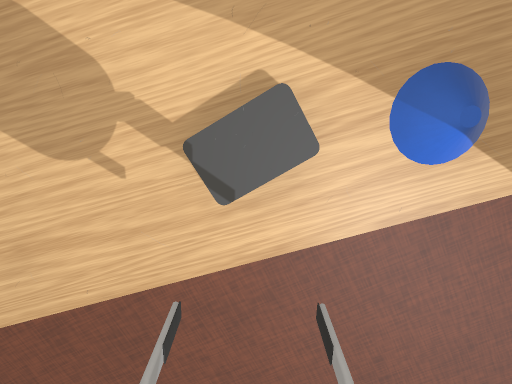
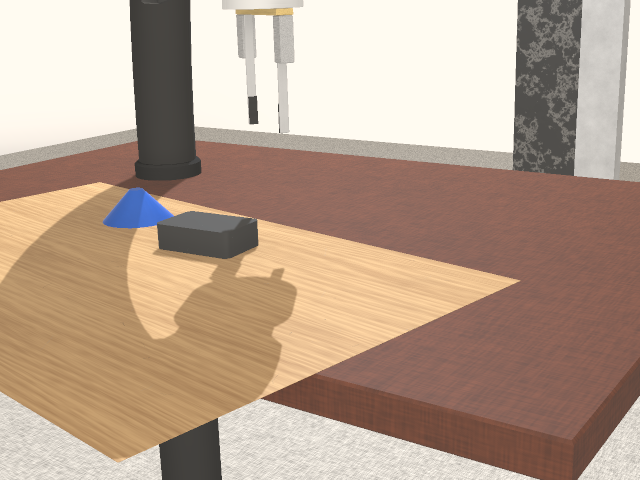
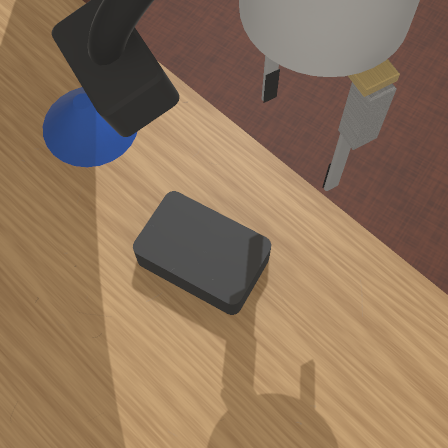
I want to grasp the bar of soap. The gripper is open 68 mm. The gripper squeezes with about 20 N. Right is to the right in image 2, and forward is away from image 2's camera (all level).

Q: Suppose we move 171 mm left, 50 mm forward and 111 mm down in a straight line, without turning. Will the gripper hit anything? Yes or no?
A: Yes
